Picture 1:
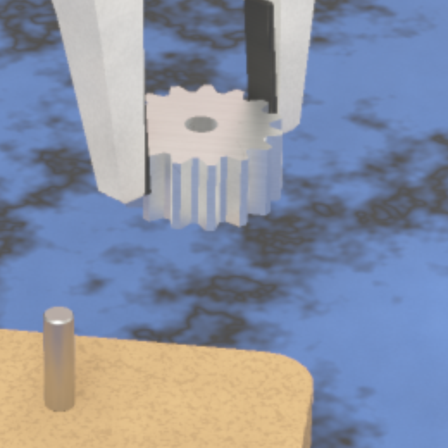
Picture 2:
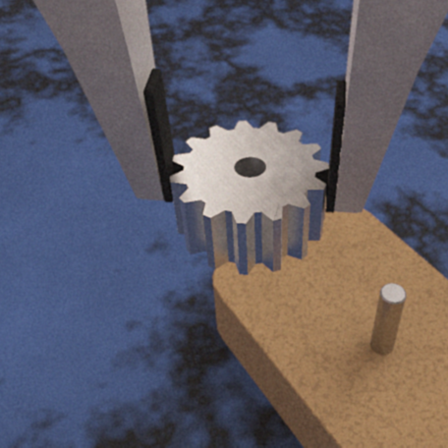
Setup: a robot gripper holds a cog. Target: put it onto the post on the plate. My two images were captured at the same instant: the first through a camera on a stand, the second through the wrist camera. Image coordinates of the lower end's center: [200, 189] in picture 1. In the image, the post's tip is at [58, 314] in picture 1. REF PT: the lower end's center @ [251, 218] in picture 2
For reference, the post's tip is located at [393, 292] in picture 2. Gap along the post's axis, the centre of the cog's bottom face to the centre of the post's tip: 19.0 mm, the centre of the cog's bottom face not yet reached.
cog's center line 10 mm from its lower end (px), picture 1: [200, 148]
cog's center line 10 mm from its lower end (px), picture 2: [250, 187]
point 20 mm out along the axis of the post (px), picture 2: [405, 238]
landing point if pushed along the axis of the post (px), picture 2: [252, 269]
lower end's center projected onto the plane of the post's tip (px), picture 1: [198, 263]

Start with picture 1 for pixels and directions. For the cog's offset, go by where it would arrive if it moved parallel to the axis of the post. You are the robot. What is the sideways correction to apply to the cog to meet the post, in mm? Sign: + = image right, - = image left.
-30.4 mm

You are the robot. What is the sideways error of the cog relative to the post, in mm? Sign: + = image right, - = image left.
+30.4 mm

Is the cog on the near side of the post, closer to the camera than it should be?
No
